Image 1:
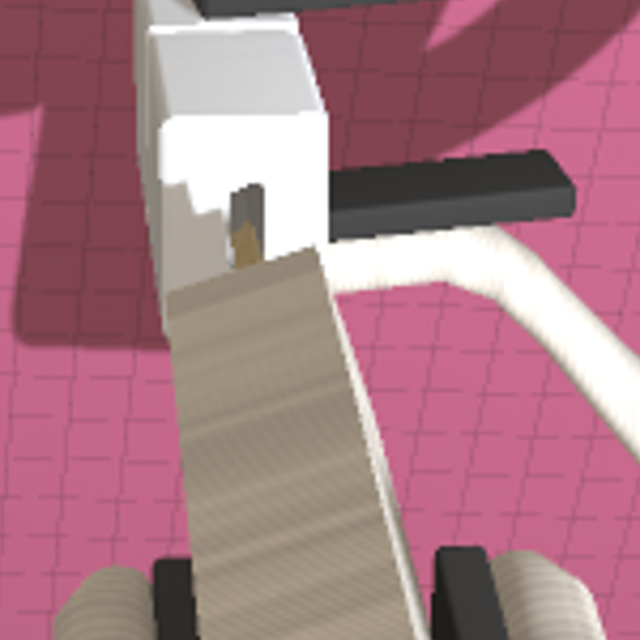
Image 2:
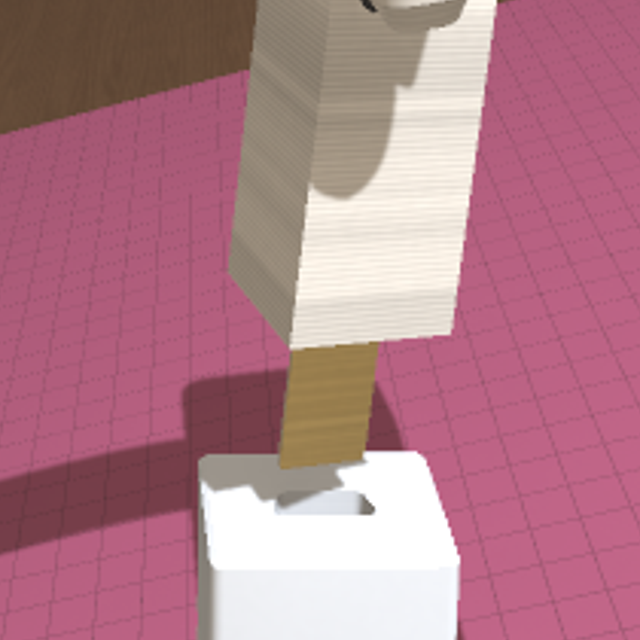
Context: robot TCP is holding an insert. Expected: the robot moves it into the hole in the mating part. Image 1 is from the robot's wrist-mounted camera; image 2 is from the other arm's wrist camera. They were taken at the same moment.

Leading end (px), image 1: (252, 266)
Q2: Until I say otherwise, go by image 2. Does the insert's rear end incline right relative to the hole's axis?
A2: Yes
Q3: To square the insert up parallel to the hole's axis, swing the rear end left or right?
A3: Left
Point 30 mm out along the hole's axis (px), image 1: (322, 570)
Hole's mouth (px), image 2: (322, 502)
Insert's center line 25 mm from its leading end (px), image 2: (364, 77)
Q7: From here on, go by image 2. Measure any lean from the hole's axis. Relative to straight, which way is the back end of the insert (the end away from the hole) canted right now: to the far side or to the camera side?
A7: Far side
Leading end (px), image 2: (317, 457)
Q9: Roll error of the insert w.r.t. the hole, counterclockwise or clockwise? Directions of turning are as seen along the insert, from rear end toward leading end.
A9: Counterclockwise
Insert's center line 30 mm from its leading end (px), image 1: (310, 569)
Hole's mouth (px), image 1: (246, 230)
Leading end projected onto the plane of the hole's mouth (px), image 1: (246, 236)
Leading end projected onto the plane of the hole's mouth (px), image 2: (315, 503)
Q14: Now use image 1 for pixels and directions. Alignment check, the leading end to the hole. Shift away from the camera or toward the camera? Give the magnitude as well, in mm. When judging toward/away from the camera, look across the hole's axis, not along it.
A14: Toward, 0.4 mm
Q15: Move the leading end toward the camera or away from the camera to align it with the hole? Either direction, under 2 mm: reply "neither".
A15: neither
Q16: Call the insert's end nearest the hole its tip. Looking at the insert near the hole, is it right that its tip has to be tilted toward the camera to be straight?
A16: Yes
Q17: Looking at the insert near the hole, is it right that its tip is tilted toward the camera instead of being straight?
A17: No
